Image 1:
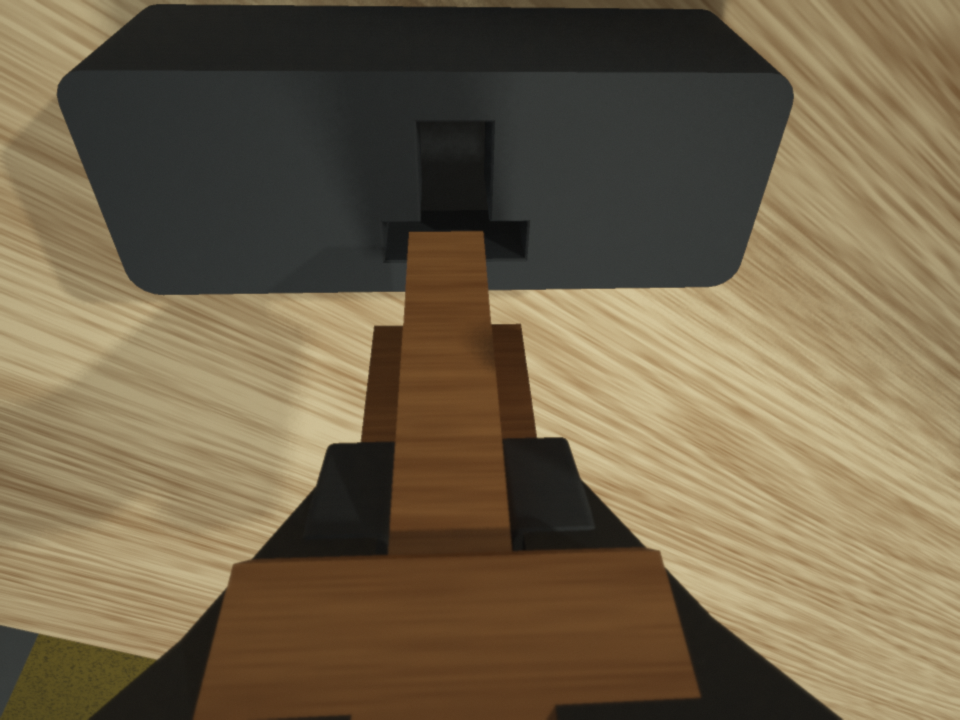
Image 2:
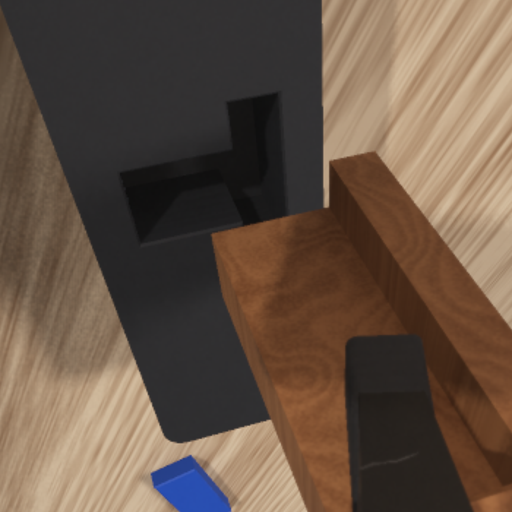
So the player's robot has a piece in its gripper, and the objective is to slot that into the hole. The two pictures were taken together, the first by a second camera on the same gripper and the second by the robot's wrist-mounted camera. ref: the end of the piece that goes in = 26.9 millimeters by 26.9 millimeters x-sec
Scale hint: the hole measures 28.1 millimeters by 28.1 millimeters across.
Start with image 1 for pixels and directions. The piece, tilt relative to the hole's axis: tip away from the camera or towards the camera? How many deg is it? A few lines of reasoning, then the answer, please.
Tip at x=447, y=294
50 mm back along its center line: x=450, y=535
If it were straight, that would be at x=453, y=533
The difference has a component of 1.7 px away from the camera
At about 4.69 px/mm, that's 1.7 / 4.69 = 0.4 mm
Its back end leans asin(0.4 / 50) = 0° that way
=> 0 degrees

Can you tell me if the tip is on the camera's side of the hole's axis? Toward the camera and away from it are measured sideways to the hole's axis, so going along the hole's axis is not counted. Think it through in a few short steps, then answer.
Image 1: tip at x=447, y=294, hole at x=454, y=196
Image 2: tip at x=292, y=244, hole at x=209, y=195
Let g be the gap along the axis, d the offset away from image 1's camera, and s the offset to the right in image 1
s ≈ -2.0 mm
In image 1 it looks 16.8 mm out along the axis: 0.47 g + 0.88 d + 0.01 s = 16.8
In image 2 it looks 9.7 mm across the axis (right is positive): 0.98 d + 0.2 s = 9.7
Solving: g = 16.5 mm, d = 10.3 mm
=> No
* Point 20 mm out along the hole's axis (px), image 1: x=457, y=255
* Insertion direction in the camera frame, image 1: [-0.06, -0.66, 0.75]
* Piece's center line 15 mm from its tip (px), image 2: x=322, y=300
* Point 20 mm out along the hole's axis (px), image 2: x=237, y=261
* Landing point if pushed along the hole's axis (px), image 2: x=265, y=192
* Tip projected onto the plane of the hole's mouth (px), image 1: x=446, y=244
